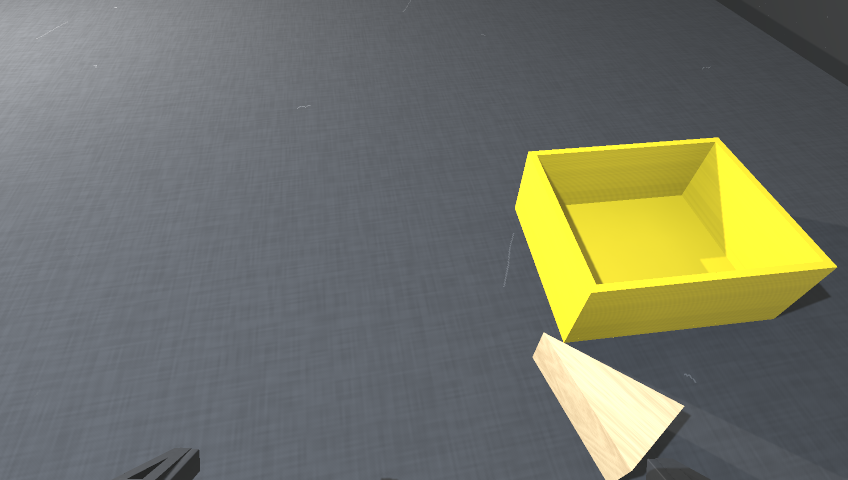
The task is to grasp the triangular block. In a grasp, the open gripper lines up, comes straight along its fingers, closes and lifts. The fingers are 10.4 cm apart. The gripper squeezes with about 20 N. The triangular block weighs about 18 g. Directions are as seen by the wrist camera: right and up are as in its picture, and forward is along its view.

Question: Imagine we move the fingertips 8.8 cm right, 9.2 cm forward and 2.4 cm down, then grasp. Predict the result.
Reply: It's held firmly, and lifts cleanly.

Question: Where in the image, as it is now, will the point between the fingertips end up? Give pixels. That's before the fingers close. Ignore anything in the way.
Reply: (620, 412)

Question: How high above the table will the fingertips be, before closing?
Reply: 1.3 cm
